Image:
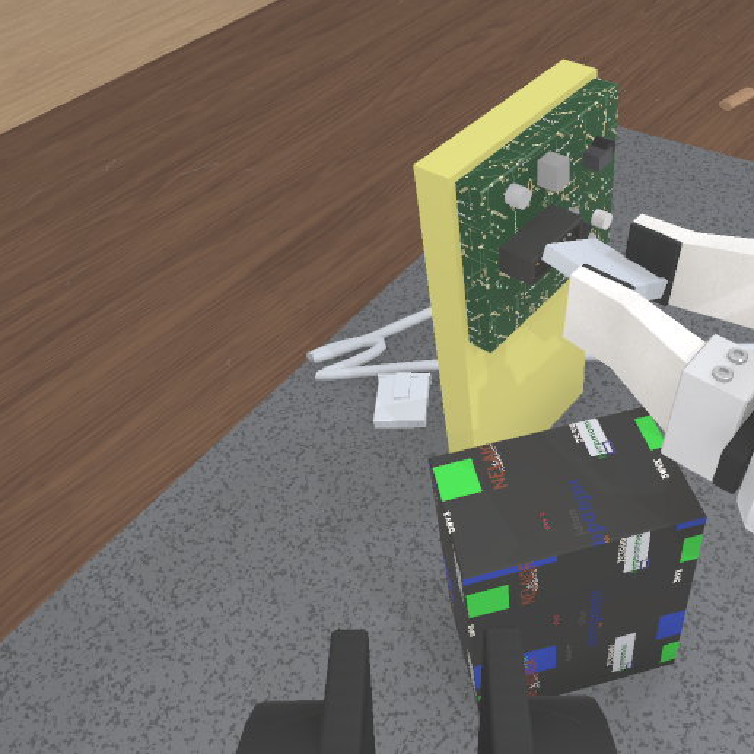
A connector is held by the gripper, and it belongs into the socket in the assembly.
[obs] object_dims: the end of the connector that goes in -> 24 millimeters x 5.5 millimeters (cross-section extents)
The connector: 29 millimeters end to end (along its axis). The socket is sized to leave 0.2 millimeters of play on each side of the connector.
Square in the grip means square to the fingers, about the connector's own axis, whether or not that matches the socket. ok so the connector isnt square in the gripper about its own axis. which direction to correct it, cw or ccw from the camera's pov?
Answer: ccw
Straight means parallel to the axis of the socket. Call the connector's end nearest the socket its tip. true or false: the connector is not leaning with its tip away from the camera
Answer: false
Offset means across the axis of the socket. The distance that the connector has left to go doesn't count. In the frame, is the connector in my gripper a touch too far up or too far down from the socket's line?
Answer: up
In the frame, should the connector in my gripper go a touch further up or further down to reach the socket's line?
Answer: down
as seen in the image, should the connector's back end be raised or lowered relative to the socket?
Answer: it should be raised.
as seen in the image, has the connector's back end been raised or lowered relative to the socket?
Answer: it's been lowered.
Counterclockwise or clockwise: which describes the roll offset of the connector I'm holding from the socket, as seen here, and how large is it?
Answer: Clockwise, 24°.
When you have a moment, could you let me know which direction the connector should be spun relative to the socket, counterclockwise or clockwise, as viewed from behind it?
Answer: Counterclockwise
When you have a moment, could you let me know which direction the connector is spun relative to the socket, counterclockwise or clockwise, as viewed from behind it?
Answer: Clockwise
